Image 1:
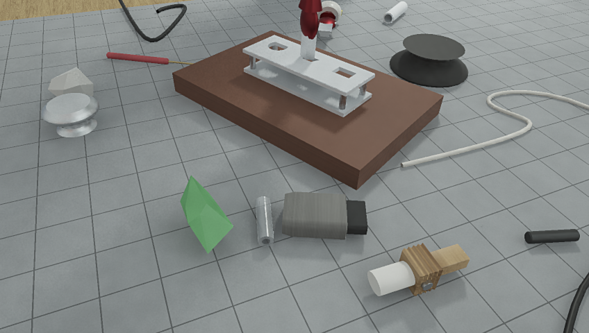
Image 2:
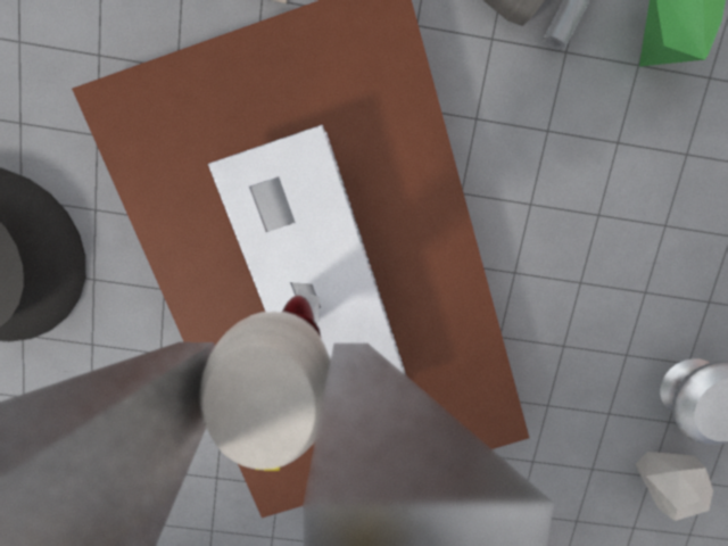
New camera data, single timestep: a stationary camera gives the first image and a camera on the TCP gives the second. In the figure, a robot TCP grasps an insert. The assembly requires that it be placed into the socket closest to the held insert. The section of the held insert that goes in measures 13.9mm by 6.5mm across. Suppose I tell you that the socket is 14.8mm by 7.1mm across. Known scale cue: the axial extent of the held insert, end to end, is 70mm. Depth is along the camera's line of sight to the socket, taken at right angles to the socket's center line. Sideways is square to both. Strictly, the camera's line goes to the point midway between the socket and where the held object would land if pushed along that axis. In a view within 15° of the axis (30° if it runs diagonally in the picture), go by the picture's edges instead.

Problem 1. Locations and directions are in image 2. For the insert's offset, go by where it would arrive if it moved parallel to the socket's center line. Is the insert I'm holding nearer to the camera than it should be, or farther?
It's farther than it should be.

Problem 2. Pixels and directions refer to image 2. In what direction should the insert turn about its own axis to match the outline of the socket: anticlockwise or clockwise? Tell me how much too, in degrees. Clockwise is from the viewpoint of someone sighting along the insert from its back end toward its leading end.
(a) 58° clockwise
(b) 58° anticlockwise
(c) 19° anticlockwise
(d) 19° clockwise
c

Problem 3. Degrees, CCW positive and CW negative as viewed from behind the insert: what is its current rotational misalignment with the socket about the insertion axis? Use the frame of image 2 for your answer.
-19°

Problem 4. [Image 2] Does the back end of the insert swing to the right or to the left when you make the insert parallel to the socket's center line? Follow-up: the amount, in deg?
2° right

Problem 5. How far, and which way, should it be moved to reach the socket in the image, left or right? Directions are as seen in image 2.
2.1 mm left

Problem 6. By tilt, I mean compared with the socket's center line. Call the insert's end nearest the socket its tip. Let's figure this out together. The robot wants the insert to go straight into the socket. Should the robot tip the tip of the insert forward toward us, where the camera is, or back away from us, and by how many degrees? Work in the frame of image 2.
Forward toward us, 2 degrees.

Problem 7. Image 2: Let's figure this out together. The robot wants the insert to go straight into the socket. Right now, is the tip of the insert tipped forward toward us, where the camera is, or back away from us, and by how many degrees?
Back away from us, 2 degrees.
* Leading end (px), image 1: x=306, y=56
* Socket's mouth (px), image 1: x=309, y=58
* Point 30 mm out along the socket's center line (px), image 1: x=311, y=21
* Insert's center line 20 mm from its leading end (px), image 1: x=308, y=32
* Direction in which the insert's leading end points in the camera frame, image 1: [-0.07, 0.75, 0.66]
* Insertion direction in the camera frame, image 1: [-0.03, 0.76, 0.64]
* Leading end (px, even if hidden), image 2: x=309, y=308
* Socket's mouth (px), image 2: x=306, y=298
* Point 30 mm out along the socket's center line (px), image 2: x=293, y=328
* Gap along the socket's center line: 0.4 mm
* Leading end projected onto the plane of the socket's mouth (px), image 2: x=309, y=308
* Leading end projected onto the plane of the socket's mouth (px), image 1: x=306, y=57
